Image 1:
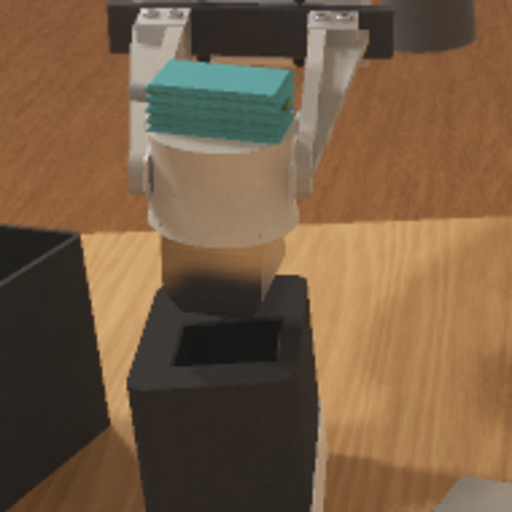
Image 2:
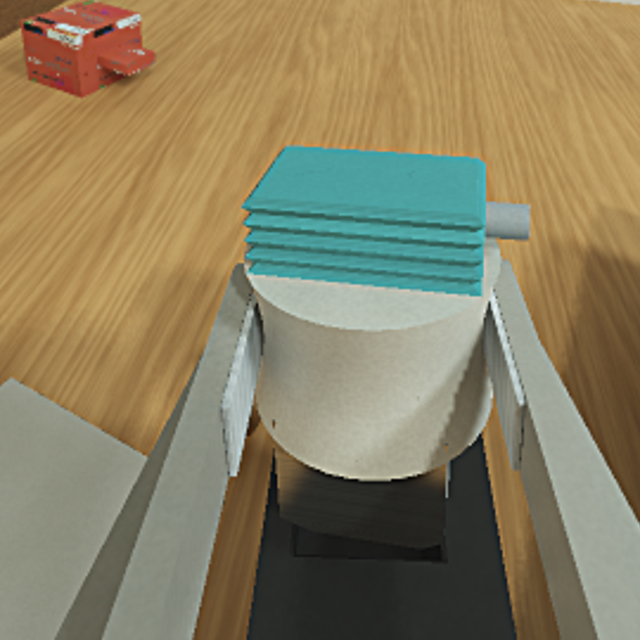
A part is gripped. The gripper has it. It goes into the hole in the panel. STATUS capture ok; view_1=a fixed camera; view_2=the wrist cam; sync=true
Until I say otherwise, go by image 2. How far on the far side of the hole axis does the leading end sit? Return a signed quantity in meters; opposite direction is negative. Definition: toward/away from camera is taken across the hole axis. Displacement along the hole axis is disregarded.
-0.008
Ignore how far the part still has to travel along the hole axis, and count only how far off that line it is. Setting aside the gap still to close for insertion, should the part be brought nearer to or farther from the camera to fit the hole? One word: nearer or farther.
farther
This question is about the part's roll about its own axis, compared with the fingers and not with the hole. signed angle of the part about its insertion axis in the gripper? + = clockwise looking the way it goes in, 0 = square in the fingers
+10°
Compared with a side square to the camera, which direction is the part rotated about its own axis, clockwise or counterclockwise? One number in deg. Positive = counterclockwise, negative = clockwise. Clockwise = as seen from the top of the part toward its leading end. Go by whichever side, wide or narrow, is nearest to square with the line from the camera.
-10
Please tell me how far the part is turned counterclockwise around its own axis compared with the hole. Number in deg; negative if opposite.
-10
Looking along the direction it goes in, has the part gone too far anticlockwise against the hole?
No
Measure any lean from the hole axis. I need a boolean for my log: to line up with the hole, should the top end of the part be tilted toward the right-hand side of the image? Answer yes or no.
yes
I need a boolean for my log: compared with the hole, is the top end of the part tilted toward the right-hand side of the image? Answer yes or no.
no
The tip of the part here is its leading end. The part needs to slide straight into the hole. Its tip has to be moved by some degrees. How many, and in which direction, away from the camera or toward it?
5 degrees, away from the camera.
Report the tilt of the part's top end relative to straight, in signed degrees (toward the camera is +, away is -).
-5°
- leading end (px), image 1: [225, 298]
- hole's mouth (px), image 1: [228, 340]
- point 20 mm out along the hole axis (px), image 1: [220, 279]
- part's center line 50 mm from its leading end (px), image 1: [222, 147]
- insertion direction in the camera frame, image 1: [0.09, 0.91, 0.41]
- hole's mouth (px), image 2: [369, 479]
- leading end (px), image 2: [375, 487]
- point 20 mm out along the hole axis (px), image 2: [377, 418]
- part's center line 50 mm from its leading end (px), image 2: [372, 282]
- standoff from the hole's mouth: 0.010 m
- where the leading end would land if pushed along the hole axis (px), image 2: [370, 518]
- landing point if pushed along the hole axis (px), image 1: [229, 329]
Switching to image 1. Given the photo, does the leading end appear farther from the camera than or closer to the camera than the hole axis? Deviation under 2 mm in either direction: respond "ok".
farther
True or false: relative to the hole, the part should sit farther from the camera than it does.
False
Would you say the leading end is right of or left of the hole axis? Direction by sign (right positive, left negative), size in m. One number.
0.001
